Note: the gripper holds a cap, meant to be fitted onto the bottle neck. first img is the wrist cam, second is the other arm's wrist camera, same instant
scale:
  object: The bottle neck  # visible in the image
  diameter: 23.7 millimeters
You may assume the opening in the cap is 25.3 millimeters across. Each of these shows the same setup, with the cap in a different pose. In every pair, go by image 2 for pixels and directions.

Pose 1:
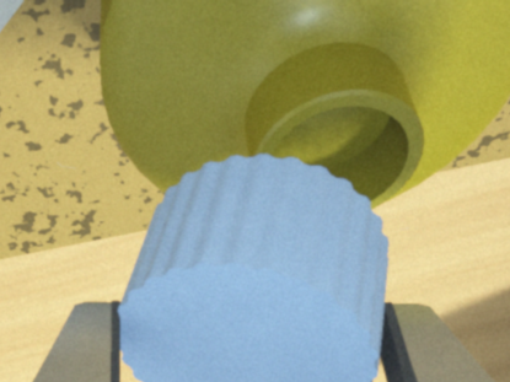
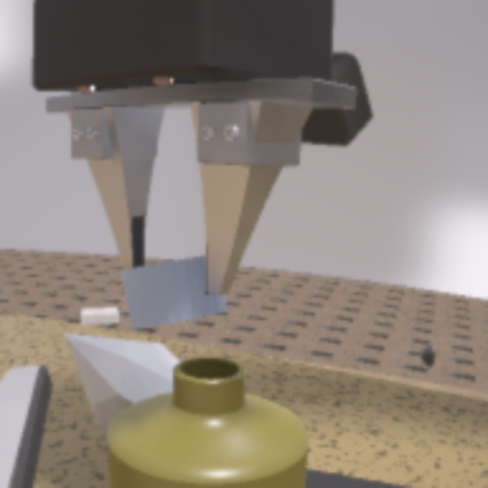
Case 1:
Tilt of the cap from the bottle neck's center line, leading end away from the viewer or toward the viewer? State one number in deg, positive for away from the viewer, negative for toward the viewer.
-12
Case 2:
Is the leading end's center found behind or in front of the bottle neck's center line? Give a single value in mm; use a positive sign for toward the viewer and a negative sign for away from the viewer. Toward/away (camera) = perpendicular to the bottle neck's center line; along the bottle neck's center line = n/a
-6

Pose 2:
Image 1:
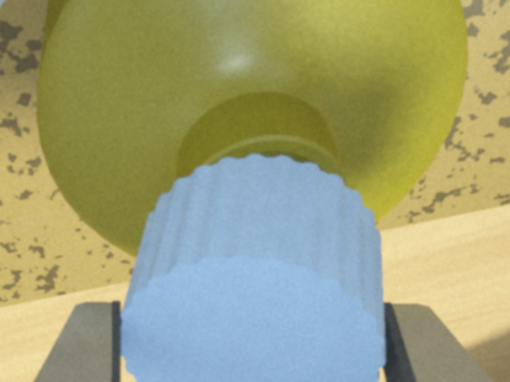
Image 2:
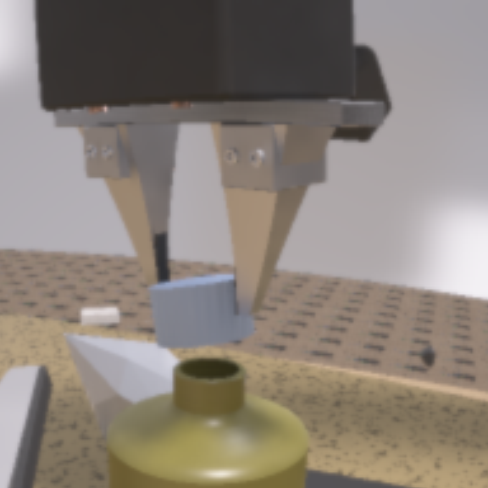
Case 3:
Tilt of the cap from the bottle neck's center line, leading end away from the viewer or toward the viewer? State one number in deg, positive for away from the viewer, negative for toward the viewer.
-8
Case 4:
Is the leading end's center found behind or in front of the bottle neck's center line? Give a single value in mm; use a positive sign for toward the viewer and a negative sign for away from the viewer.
-1

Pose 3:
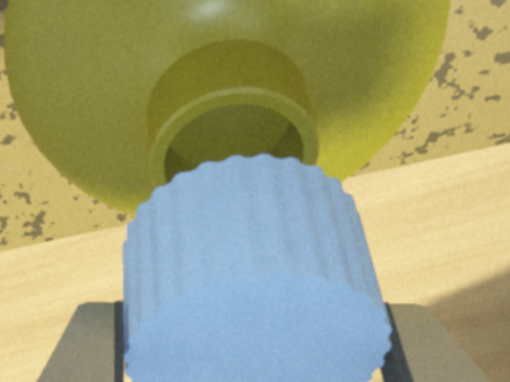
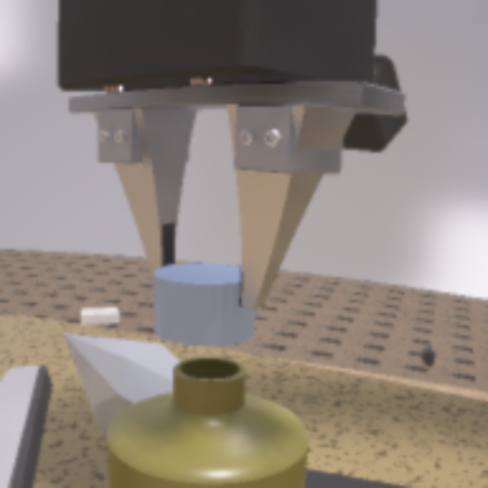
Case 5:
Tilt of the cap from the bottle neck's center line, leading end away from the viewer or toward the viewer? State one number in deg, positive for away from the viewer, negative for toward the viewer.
0
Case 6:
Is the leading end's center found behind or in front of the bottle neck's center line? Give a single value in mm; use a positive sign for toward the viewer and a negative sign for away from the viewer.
2

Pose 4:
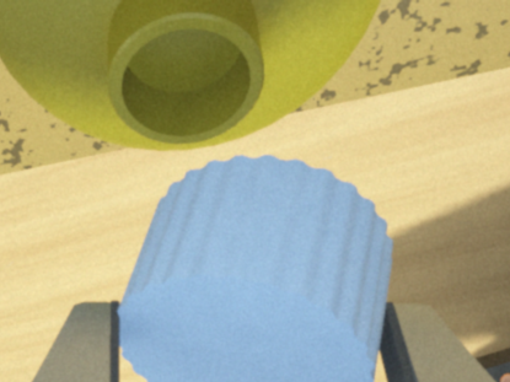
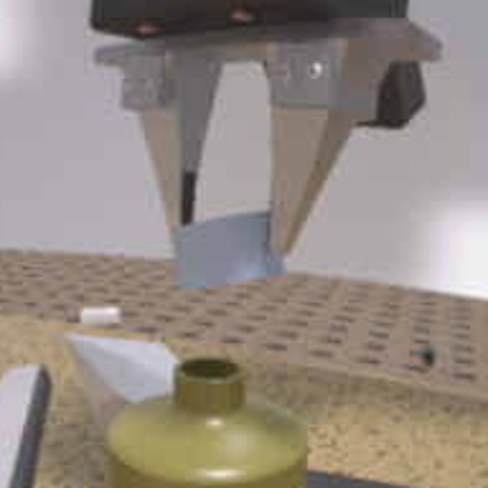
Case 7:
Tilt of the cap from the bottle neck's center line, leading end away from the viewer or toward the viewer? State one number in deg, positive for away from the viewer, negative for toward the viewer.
-12
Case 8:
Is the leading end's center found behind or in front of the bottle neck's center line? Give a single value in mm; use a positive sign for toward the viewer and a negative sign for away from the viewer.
7

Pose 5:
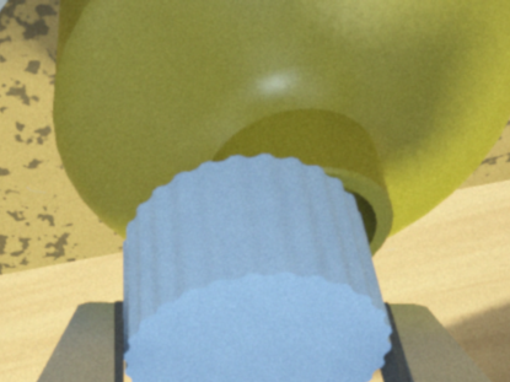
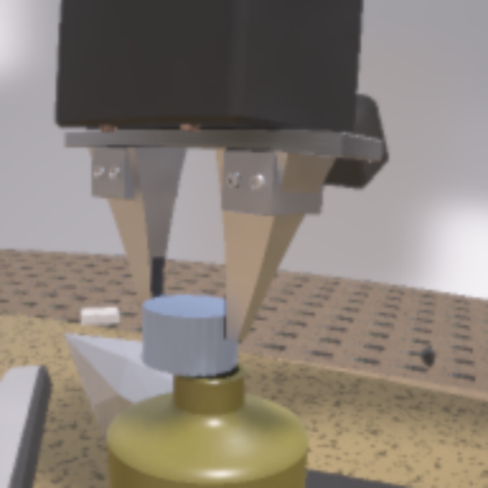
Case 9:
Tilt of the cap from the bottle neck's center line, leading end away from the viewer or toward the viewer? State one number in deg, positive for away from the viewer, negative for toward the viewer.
-2
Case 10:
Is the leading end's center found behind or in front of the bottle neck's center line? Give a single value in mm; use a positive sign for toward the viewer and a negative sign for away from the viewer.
-5
